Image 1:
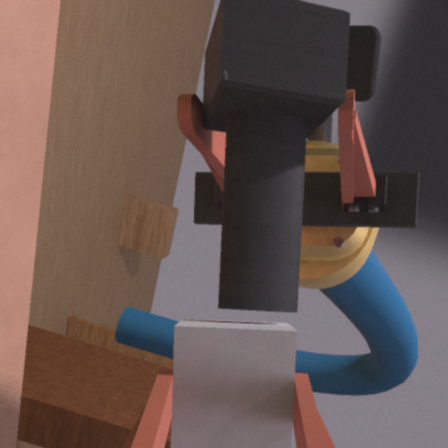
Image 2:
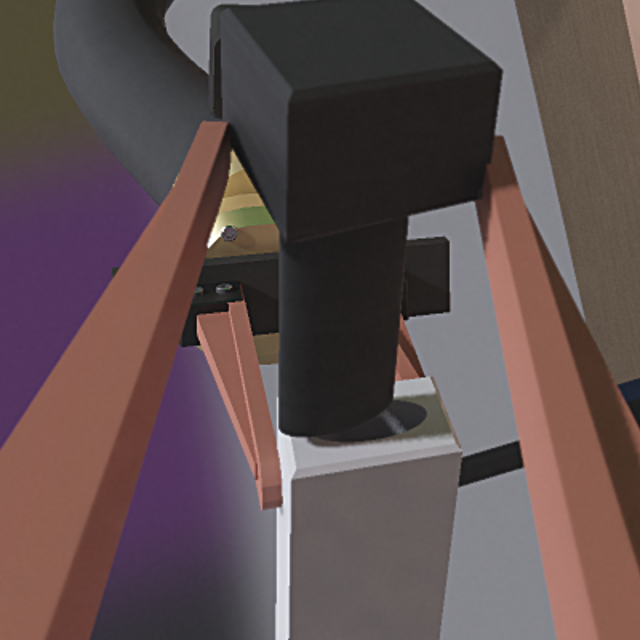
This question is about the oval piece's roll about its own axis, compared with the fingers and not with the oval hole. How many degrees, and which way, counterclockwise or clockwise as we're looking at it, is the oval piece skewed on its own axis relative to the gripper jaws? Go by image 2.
24.5 degrees counterclockwise
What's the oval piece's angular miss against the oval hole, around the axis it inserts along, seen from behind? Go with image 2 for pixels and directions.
11.9 degrees counterclockwise
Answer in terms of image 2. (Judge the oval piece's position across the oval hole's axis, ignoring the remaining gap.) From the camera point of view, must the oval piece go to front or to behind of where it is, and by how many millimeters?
To behind, 1 mm
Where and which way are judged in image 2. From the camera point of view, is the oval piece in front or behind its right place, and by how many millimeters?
In front, 1 mm
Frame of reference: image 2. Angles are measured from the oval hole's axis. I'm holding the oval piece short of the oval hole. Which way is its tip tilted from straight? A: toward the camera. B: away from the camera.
B
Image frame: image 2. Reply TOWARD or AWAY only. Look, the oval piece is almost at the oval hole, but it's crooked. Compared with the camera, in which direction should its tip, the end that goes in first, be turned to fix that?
TOWARD
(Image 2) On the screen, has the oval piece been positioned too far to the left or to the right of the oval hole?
It has been positioned too far to the left.
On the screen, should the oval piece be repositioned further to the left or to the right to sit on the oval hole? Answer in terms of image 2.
It should be repositioned further to the right.
